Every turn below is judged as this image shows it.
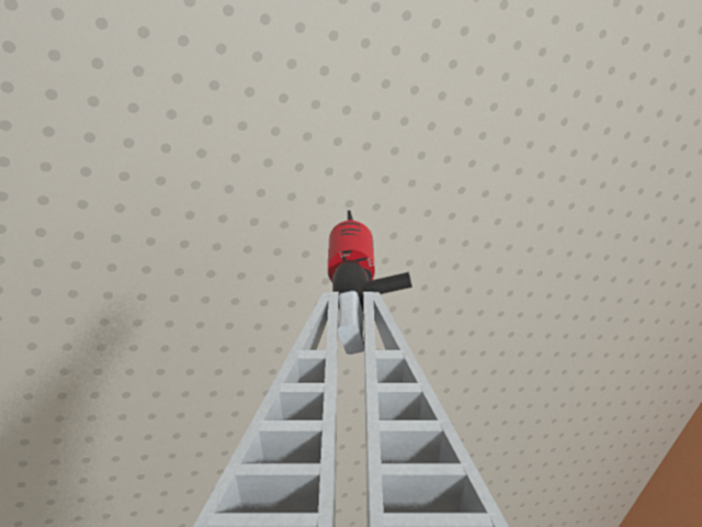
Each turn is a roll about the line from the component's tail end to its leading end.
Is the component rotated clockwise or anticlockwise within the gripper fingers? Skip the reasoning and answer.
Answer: anticlockwise
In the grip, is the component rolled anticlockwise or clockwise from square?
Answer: anticlockwise
